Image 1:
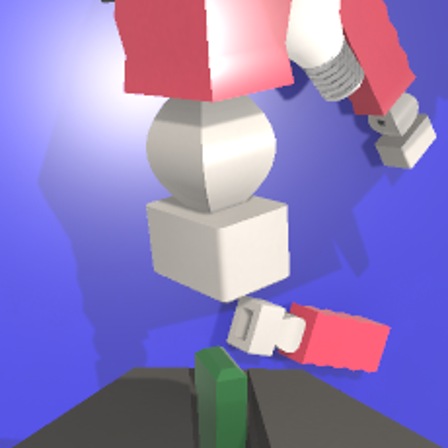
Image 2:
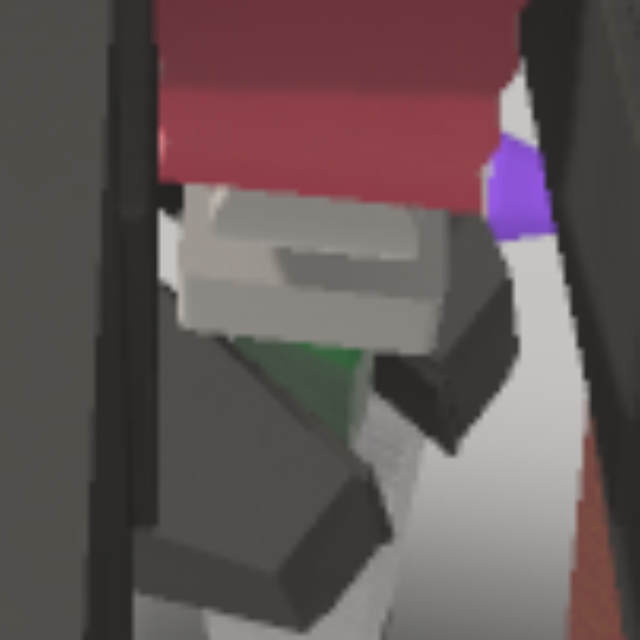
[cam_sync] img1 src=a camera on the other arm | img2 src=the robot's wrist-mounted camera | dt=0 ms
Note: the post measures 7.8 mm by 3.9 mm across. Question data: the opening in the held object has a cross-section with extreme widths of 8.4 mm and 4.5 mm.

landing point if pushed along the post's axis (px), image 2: (309, 307)

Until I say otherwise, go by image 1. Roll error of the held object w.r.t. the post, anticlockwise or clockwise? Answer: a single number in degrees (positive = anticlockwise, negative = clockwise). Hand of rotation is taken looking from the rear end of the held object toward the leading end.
+18.7

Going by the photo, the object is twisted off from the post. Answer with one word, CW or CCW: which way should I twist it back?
CW
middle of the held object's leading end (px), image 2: (310, 254)
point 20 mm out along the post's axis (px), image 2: (307, 202)
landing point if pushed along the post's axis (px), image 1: (219, 356)
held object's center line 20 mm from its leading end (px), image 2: (324, 100)
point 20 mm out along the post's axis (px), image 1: (221, 197)
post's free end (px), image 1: (220, 357)
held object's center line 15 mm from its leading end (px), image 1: (209, 146)
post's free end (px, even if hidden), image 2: (306, 307)

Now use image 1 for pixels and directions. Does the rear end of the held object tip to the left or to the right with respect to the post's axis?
left

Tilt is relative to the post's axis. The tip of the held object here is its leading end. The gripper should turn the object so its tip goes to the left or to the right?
So the tip goes to the left.
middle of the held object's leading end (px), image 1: (219, 274)

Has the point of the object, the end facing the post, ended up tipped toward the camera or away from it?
Away from it

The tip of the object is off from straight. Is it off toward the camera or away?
away
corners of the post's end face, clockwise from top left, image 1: (204, 348), (219, 345), (236, 366), (221, 369)
